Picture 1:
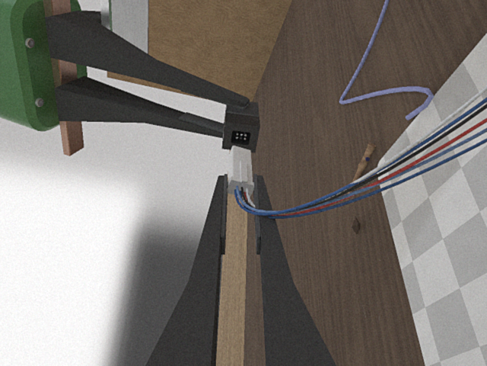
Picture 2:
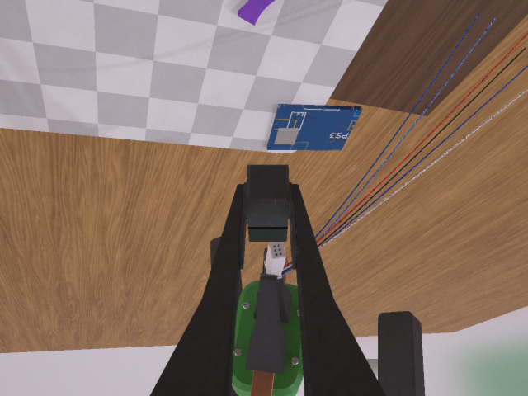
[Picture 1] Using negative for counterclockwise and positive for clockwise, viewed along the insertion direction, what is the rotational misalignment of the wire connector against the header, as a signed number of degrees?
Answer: +12°
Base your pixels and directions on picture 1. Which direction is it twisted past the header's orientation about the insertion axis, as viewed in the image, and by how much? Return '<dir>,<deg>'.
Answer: clockwise,12
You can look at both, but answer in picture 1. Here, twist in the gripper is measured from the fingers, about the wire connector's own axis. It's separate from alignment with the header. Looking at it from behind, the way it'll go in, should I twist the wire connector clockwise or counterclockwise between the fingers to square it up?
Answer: counterclockwise
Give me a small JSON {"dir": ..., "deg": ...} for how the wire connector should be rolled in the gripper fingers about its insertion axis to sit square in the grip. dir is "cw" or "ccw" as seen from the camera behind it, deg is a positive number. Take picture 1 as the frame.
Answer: {"dir": "ccw", "deg": 20}
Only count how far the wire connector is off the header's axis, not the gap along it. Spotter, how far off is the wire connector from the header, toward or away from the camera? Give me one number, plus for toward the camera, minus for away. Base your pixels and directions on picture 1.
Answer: +4.4 mm
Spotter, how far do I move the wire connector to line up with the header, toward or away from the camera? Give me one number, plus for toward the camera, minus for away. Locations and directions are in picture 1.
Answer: -4.4 mm
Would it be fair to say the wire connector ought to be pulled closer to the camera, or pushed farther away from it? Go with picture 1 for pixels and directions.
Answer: pushed
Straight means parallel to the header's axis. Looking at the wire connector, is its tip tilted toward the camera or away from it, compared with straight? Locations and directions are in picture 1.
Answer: toward
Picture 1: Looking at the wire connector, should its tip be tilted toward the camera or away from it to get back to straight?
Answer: away
